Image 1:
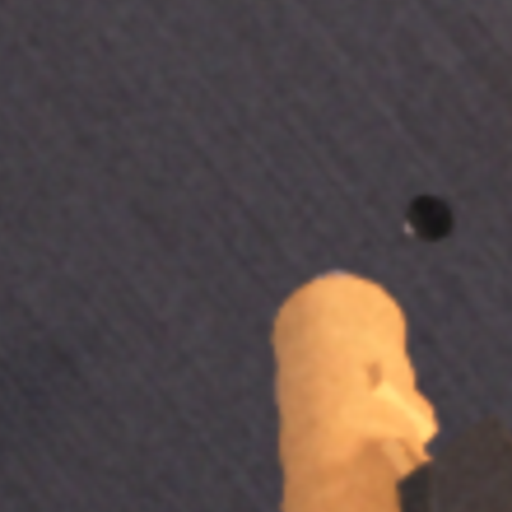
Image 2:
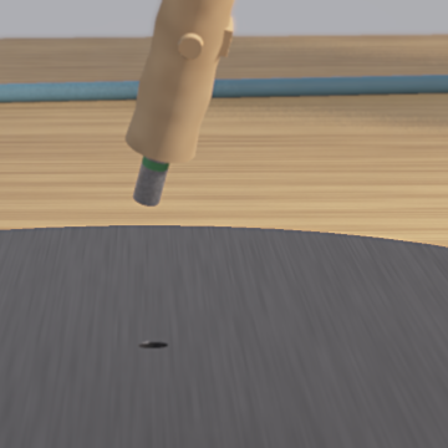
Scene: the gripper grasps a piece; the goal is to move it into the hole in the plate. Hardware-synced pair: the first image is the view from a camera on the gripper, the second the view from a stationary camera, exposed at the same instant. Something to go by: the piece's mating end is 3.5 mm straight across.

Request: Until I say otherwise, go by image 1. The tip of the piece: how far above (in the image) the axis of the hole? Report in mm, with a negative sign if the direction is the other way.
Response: 0.3

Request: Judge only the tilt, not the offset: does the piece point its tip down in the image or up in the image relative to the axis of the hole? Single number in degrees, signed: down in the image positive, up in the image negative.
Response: -2.9

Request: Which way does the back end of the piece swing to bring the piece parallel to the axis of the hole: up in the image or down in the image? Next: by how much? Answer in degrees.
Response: 2.9° up

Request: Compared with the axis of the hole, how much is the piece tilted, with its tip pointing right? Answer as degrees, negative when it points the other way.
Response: -22.2
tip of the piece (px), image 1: [334, 292]
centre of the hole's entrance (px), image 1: [428, 218]
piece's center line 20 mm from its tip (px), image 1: [348, 416]
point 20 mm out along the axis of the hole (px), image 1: [343, 304]
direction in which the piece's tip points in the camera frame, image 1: [-0.03, -0.28, 0.96]
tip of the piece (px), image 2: [145, 200]
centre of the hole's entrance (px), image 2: [153, 345]
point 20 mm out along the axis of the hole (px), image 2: [150, 191]
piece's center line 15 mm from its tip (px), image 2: [173, 94]
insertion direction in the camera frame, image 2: [0.02, 0.97, 0.24]
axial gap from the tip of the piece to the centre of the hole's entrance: 18.7 mm
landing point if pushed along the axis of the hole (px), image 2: [148, 343]
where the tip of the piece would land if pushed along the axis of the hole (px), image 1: [415, 213]

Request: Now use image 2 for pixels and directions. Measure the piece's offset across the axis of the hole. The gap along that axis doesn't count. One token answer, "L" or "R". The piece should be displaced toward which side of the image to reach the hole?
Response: R

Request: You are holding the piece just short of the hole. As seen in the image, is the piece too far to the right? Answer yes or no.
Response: No
